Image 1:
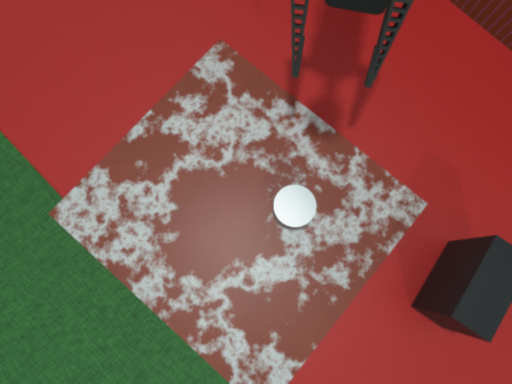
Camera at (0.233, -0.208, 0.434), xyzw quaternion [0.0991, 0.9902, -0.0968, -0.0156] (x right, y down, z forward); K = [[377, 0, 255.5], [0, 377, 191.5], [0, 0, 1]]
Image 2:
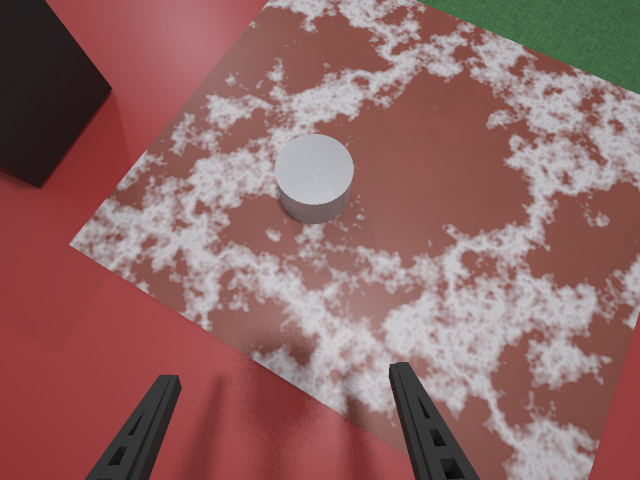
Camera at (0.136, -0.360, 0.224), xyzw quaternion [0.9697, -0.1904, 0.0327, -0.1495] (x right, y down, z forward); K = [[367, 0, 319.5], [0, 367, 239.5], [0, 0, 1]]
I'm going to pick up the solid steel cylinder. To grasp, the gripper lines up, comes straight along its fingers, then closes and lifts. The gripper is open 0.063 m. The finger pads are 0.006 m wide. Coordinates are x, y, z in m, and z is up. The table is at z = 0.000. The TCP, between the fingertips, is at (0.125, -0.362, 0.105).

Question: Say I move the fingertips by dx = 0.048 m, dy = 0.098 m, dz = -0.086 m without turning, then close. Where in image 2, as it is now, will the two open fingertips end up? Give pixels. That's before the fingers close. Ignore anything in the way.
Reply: (262, 181) and (364, 177)

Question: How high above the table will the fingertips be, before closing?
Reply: 0.020 m

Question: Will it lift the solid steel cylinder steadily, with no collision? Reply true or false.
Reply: true
